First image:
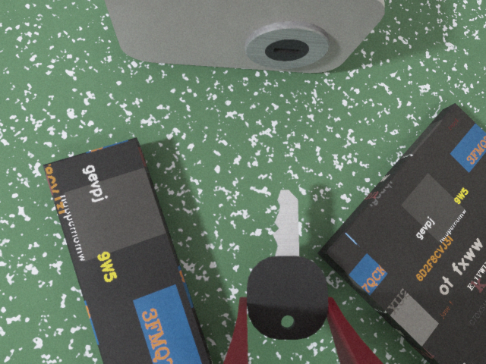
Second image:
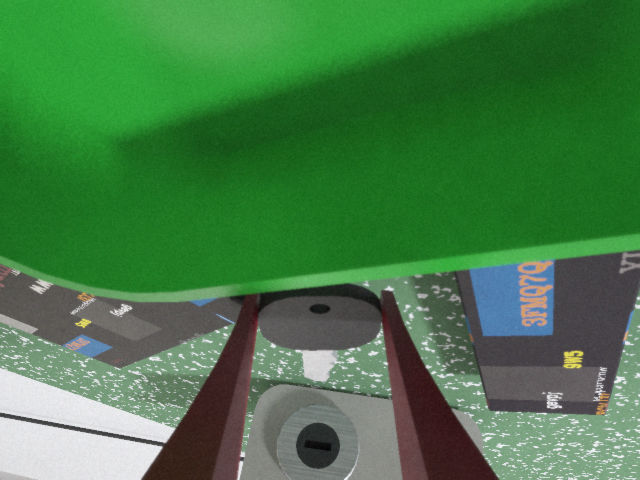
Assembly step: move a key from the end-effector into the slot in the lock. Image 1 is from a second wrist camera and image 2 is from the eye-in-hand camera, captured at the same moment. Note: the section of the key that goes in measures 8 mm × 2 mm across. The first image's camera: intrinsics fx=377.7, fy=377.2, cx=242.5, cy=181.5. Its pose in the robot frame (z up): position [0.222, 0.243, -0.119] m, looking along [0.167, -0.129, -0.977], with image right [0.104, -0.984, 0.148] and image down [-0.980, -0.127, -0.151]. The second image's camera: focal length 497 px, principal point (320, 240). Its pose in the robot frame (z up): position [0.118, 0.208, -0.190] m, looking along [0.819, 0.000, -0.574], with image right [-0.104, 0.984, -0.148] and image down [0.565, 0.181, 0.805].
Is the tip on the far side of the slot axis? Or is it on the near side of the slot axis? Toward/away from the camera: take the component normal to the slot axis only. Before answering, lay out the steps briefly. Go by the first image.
The first image: tip at (284, 190), slot at (286, 50)
The second image: tip at (320, 377), slot at (318, 445)
Let g be the gap along the axis, d the offset away from the first image's camera, and s the offset to the right in the first image
s ≈ -1.5 mm
In the first image it looks 41.6 mm out along the axis: 0.88 g + 0.47 d = 41.6
In the second image it looks 15.9 mm out along the axis: 0.23 g + 0.97 d - 0.1 s = 15.9
Solving: g = 44.2 mm, d = 5.8 mm
Answer: Far side
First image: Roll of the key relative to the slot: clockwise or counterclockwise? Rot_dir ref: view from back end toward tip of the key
Counterclockwise
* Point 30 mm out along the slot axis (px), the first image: (288, 142)
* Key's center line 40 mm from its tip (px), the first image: (287, 322)
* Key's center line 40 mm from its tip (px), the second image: (319, 301)
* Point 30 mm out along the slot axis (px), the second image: (317, 417)
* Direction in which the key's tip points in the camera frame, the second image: [0.01, 0.58, 0.81]
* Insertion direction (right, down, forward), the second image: [0.00, 0.58, 0.81]
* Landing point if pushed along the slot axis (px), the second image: (320, 425)
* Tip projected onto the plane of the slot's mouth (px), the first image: (282, 60)
